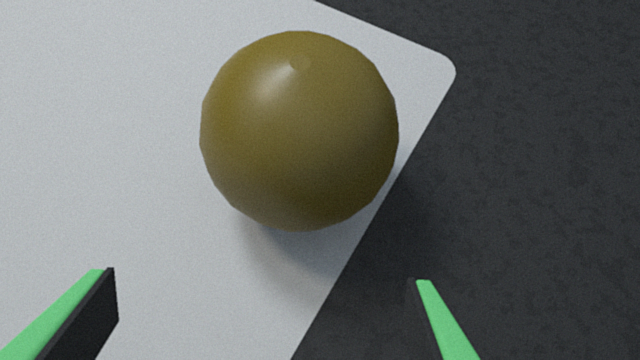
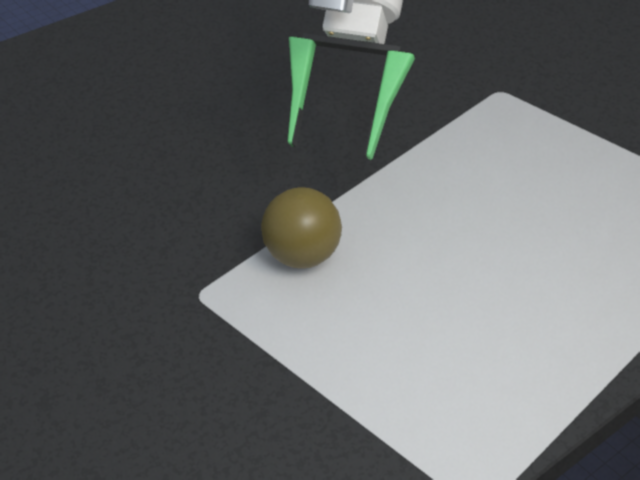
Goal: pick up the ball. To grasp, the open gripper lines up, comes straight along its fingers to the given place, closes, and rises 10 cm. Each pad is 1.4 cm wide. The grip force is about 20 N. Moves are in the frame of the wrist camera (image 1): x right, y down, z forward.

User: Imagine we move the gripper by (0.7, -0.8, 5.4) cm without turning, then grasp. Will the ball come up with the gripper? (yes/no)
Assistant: no

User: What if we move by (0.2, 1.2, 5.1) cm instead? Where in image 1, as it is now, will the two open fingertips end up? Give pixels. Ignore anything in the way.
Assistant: (184, 297) and (384, 303)

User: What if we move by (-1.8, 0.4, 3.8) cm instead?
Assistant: (106, 279) and (323, 287)

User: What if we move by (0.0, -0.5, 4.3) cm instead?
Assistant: (171, 247) and (382, 254)

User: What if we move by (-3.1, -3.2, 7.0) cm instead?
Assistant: (108, 162) and (288, 169)

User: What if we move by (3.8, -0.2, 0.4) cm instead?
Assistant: (286, 282) and (562, 292)

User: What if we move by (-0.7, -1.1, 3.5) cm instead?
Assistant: (141, 232) and (362, 240)
